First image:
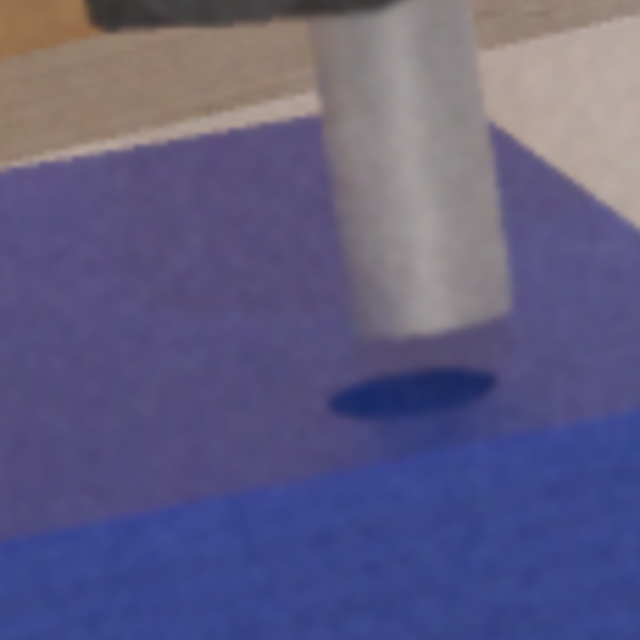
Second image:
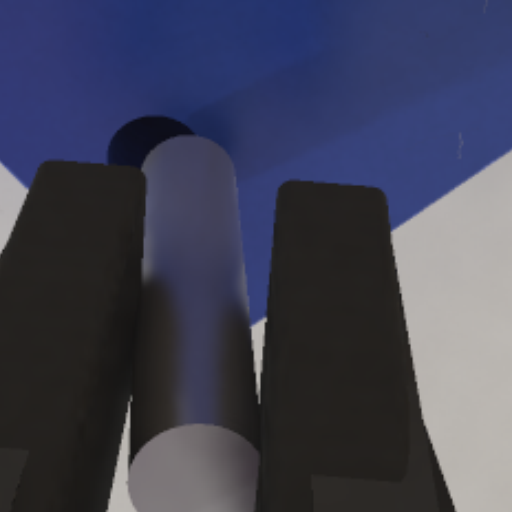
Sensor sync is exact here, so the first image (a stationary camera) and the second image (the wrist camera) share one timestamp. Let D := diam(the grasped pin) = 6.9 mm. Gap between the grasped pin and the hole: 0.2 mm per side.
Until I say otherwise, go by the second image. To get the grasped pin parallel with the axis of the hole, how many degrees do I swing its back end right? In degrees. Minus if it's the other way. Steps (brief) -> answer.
Tip at (187, 178)
30 mm back along its center line: (196, 451)
If it were straight, that would be at (159, 481)
The difference has a component of 32.9 px right
At about 19.31 px/mm, that's 32.9 / 19.31 = 1.7 mm
Its back end leans asin(1.7 / 30) = 3° that way, so its tip points left
Final answer: -3
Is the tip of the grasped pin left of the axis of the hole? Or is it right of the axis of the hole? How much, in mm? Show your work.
Tip at (187, 178), hole at (155, 158)
Gap along the axis ≈ 2.6 mm
Pushed straight in, it lands at (189, 159)
Its miss has a component of 33.6 px right
Scale that way ≈ 13.44 px/mm
Offset = 33.6 / 13.44 = 2.5 mm
Final answer: right, 2.5 mm
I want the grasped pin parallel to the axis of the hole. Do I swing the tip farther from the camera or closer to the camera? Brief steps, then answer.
If it were straight, the grasped pin would be seen about 31° from end-on
It's seen about 28° from end-on
Its back end leans 31 - 28 = 3° closer to the camera, so its tip points farther from the camera
Final answer: closer
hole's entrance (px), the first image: (412, 393)
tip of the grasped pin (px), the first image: (432, 317)
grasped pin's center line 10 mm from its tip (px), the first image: (400, 92)
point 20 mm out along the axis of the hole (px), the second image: (132, 327)
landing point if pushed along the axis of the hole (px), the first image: (439, 375)
